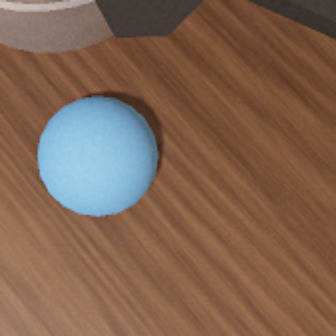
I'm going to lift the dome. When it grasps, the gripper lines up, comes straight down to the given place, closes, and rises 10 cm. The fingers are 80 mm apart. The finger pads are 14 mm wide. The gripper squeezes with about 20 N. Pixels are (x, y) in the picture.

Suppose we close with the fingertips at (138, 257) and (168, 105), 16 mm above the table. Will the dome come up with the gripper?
No.
